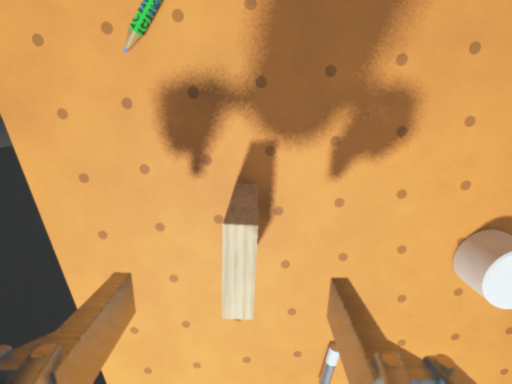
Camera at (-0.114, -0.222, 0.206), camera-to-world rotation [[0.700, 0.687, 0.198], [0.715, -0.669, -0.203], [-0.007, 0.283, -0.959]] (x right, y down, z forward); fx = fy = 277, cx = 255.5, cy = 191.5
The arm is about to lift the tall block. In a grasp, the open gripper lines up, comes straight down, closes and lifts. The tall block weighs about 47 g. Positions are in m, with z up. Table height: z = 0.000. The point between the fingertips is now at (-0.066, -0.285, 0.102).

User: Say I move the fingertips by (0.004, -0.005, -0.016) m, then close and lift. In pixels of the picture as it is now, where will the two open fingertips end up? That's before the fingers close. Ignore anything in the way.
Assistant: (147, 284) and (318, 288)

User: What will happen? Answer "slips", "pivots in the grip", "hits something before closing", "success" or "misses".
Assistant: misses

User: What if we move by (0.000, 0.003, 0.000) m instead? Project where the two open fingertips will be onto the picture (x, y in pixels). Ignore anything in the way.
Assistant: (138, 288) and (334, 293)

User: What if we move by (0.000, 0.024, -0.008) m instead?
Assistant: (174, 250) and (365, 255)
